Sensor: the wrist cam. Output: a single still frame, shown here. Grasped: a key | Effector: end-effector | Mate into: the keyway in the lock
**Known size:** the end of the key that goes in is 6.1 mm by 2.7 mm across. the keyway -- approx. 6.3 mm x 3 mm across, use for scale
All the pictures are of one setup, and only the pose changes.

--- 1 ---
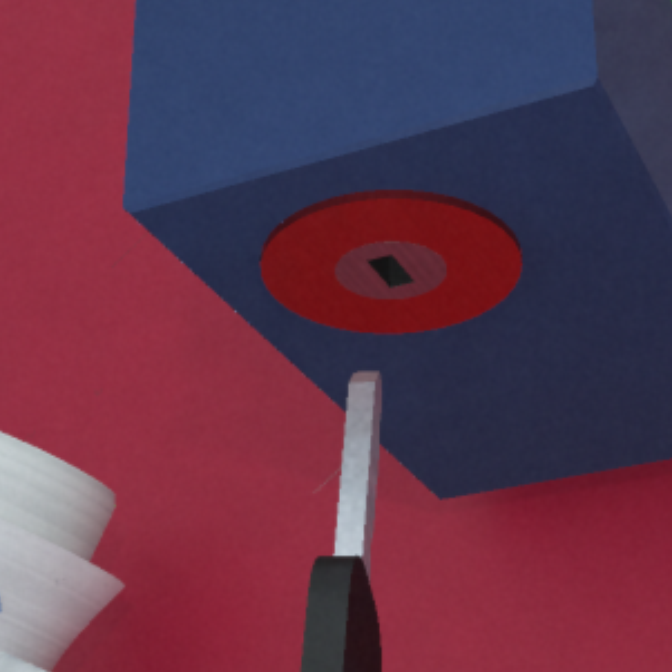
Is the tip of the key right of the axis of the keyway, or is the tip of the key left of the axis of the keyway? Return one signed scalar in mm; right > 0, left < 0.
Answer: -2.5
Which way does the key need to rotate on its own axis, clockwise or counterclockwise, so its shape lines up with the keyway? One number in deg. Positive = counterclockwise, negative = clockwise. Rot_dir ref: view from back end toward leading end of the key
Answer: 16.4
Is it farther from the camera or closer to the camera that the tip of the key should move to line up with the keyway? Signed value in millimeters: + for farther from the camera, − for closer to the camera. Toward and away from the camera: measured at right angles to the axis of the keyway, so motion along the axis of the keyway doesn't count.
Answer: -1.7
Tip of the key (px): (367, 377)

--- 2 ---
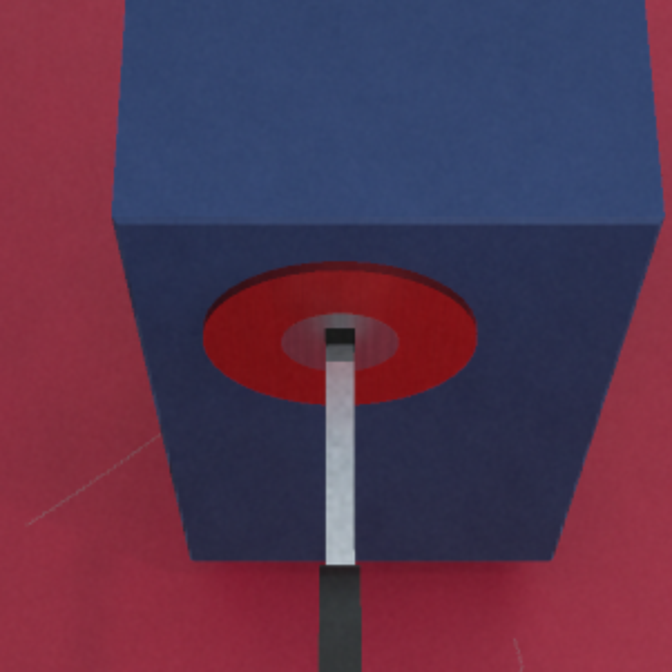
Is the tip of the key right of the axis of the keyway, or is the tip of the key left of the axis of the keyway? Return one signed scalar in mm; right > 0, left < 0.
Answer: 0.0
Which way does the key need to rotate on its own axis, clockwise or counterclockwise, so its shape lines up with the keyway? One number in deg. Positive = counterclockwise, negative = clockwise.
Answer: 0.0
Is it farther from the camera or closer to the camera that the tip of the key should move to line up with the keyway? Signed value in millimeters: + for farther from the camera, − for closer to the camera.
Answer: 0.0
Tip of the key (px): (339, 349)

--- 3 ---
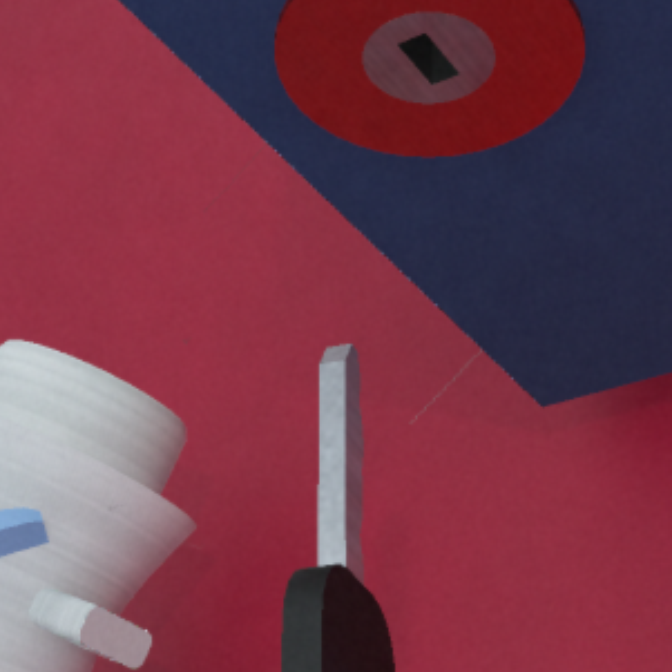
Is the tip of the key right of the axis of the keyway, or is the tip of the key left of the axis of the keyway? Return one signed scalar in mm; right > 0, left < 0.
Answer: -7.5
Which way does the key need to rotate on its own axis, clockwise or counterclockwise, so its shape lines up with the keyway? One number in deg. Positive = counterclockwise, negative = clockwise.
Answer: 13.9
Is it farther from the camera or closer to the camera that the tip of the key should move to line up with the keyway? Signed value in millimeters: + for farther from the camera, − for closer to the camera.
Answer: -27.6
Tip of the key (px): (342, 349)

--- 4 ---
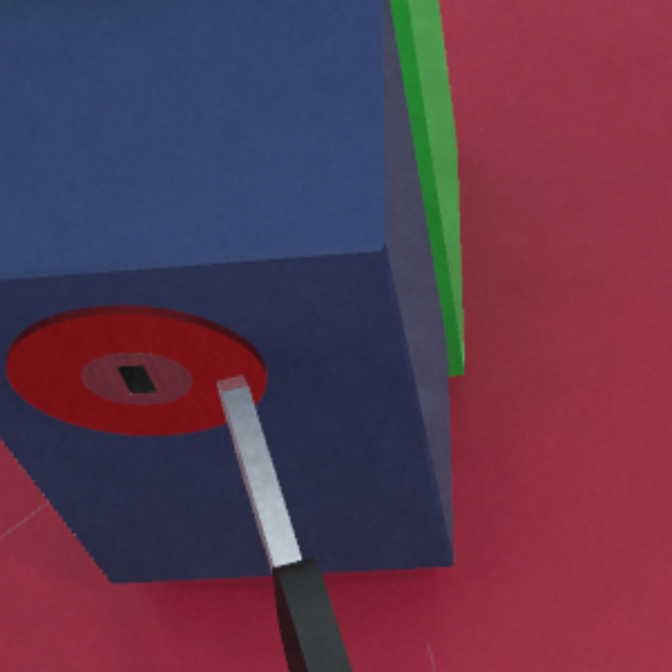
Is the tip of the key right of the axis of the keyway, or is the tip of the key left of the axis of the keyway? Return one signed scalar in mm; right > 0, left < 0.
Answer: 10.0
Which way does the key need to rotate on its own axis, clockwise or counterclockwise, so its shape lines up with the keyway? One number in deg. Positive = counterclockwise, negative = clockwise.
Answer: 8.1
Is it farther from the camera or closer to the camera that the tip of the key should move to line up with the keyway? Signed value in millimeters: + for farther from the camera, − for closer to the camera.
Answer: 6.6
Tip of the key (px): (230, 383)

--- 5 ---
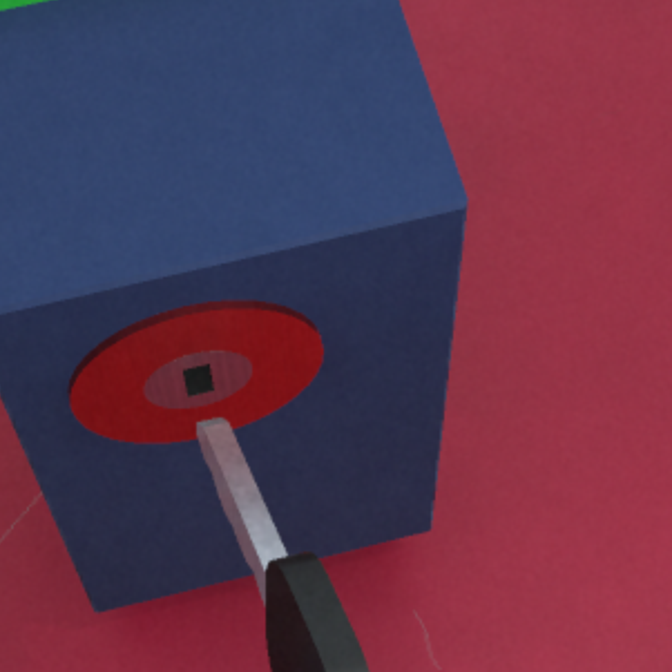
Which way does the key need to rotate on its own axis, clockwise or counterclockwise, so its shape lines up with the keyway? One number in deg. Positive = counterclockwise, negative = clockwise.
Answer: 7.9
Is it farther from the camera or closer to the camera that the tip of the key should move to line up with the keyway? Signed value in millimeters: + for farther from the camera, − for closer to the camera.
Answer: -1.5
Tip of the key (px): (208, 426)
